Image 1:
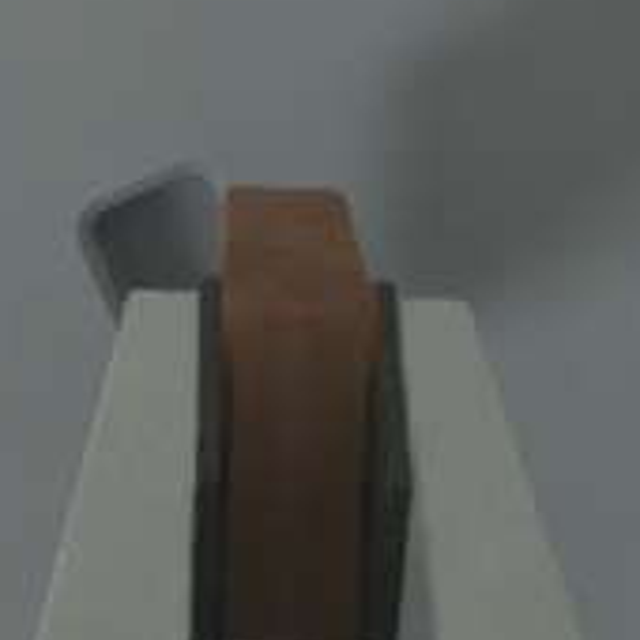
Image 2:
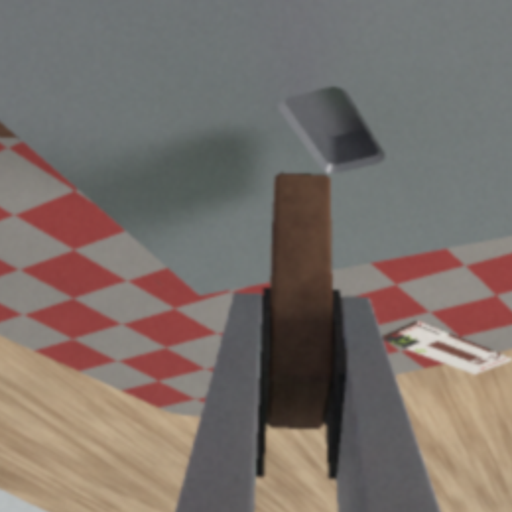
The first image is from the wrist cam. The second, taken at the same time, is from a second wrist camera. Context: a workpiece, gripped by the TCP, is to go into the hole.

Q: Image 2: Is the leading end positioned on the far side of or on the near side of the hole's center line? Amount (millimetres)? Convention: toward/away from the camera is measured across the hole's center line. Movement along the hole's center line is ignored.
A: far side, 2.4 mm
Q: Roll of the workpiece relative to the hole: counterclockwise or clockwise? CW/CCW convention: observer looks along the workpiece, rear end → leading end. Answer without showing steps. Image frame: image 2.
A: clockwise
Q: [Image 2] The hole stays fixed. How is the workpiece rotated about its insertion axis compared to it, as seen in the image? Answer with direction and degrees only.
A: clockwise 26 degrees
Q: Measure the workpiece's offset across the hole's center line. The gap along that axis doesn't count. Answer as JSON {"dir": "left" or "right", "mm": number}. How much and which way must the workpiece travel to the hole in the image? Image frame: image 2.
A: {"dir": "right", "mm": 5.2}
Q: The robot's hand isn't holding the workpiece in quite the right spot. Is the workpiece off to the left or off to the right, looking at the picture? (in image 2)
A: It's off to the left.
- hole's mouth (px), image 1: [200, 321]
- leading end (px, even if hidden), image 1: [279, 328]
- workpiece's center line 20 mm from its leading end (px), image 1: [289, 423]
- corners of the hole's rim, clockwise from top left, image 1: [83, 221], [202, 167], [316, 421], [197, 474]
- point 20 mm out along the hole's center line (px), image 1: [197, 407]
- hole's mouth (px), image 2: [333, 132]
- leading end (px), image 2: [299, 205]
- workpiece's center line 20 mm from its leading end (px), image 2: [298, 332]
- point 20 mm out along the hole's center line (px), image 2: [336, 247]
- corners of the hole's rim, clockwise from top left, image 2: [281, 103], [338, 89], [381, 159], [329, 171]
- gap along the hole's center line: 11.6 mm
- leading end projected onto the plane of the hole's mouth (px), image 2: [300, 141]
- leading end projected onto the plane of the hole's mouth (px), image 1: [275, 284]
